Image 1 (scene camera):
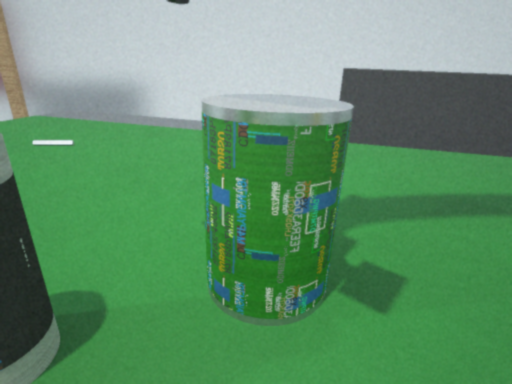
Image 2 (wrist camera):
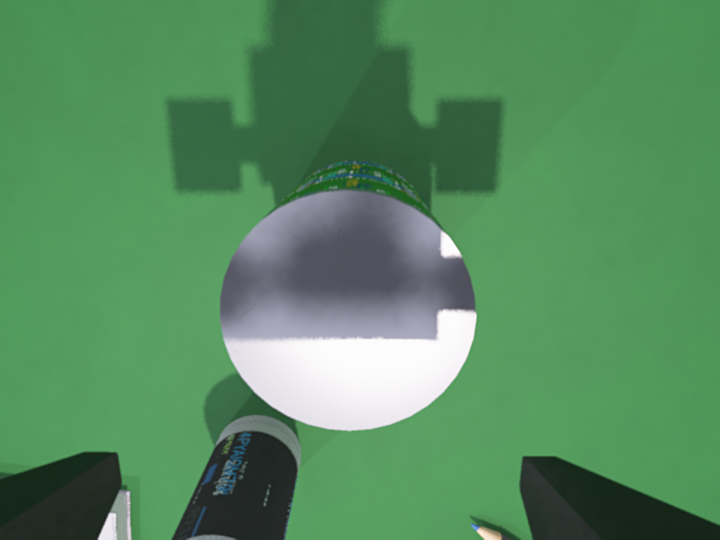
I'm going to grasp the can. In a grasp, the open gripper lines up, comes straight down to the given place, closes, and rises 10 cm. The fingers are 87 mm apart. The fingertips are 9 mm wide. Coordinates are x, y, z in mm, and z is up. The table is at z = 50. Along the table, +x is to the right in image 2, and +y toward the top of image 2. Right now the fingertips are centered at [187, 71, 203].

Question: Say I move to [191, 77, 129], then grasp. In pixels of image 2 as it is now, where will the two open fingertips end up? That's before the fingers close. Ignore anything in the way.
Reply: [226, 315] and [472, 316]

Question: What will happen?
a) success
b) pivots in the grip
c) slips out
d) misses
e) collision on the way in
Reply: a

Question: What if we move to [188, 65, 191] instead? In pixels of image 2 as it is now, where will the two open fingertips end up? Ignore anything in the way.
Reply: [149, 453] and [506, 456]

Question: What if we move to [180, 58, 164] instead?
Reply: [162, 418] and [453, 421]

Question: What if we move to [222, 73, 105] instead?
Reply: [319, 304] and [537, 305]

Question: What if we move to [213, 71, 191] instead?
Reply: [251, 433] and [613, 437]

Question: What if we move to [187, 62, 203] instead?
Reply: [125, 501] and [517, 505]
